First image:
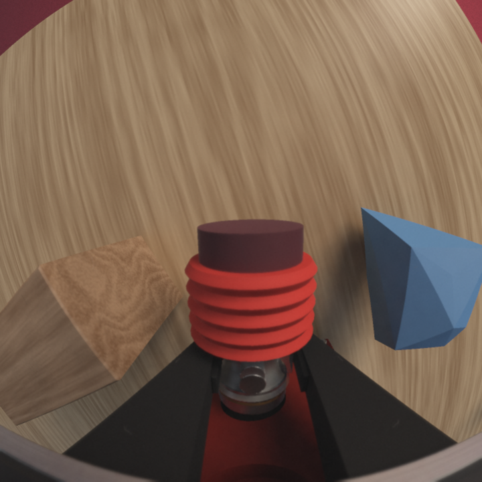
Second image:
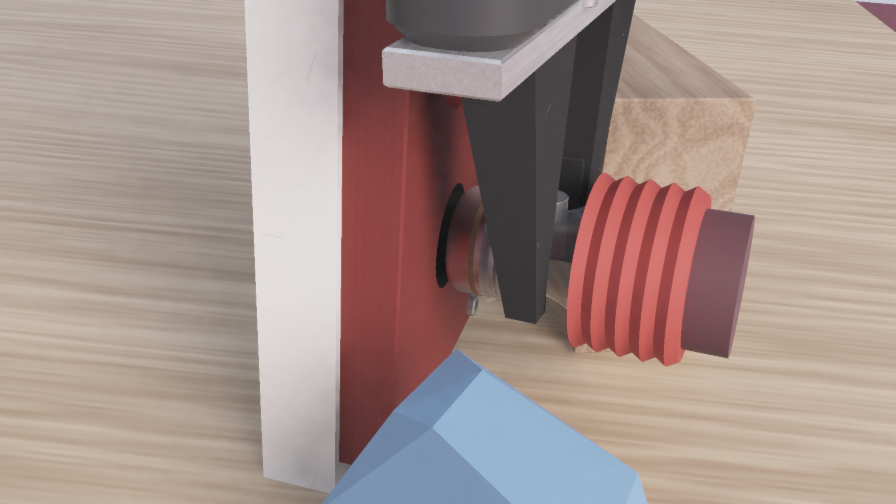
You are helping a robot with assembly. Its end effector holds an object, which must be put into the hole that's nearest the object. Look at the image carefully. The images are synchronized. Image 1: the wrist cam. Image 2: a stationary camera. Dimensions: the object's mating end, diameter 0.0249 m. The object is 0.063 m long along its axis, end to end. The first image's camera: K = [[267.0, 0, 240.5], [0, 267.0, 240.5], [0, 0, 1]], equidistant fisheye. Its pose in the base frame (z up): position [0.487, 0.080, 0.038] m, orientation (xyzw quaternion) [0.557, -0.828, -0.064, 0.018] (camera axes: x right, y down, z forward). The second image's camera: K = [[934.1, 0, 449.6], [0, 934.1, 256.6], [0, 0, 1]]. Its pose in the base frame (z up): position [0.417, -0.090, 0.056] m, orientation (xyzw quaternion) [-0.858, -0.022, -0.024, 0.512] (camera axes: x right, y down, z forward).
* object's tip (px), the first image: (252, 392)
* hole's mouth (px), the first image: (253, 398)
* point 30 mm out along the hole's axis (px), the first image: (242, 332)
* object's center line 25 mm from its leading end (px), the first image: (251, 338)
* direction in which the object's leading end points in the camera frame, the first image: [0.02, 0.98, 0.19]
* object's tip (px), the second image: (464, 237)
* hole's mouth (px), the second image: (450, 235)
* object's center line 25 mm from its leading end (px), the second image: (568, 256)
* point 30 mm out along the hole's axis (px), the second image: (577, 258)
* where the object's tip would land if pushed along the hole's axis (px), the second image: (451, 235)
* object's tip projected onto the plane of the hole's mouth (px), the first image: (253, 398)

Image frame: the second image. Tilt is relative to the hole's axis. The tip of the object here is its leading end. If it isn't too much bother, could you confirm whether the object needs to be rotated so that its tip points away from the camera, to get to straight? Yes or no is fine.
No

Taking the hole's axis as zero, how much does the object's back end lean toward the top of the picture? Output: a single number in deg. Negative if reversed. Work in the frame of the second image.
0

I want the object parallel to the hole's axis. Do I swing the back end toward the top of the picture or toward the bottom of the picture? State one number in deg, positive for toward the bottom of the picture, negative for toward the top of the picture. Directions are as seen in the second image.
0
